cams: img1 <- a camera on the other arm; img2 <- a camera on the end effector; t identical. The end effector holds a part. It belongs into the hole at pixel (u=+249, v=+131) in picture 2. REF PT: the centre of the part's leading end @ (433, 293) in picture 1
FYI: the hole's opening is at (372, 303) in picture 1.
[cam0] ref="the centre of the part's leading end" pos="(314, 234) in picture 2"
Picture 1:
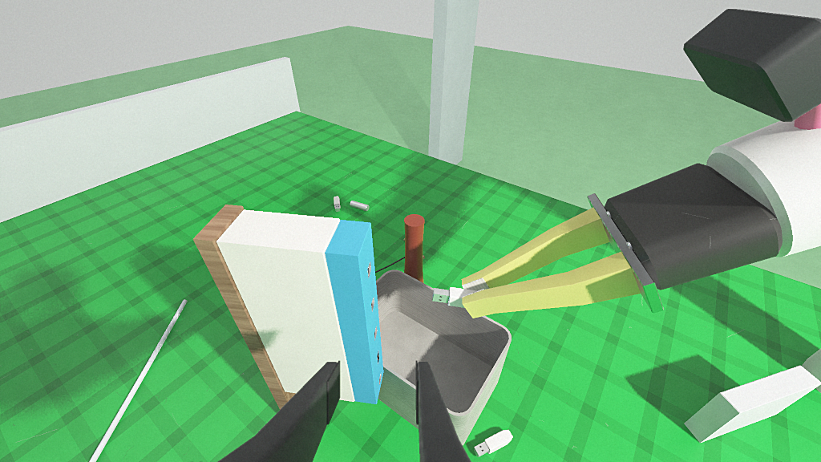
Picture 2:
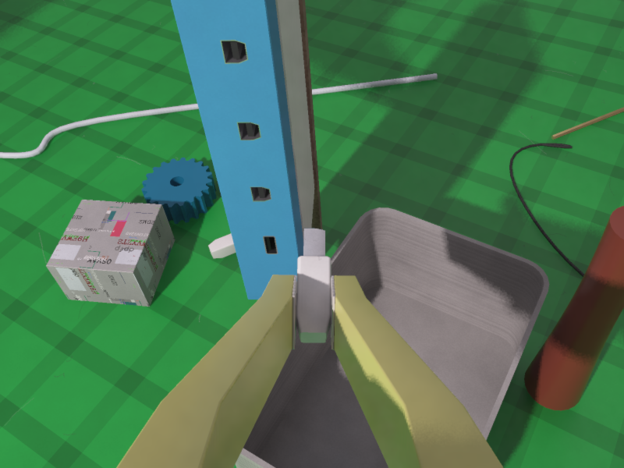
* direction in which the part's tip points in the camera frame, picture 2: [0.01, -0.82, 0.57]
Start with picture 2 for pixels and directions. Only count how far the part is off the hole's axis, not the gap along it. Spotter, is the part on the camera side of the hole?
No
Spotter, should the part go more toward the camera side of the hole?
Yes
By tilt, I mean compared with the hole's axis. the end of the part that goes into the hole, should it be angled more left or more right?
right
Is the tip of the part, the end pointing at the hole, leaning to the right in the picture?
No
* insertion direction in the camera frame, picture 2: [0.06, -0.76, 0.65]
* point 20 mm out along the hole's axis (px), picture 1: (401, 307)
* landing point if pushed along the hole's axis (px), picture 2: (320, 156)
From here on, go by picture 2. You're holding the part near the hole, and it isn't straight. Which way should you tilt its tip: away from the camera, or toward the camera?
away
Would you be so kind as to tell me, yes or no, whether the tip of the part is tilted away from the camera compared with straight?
No
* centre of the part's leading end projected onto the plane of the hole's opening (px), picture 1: (381, 288)
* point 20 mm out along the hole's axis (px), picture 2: (242, 167)
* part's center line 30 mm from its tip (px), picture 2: (313, 311)
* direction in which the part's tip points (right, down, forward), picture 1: [-0.99, -0.14, 0.01]
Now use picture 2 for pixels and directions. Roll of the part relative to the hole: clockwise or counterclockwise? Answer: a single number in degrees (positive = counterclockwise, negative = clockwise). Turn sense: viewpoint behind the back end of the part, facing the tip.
-4
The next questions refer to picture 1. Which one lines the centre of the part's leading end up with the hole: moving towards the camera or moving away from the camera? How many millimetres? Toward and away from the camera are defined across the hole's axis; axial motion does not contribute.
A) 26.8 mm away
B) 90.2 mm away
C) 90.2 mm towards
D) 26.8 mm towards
D
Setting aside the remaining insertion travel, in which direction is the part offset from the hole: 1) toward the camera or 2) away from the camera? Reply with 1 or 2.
2
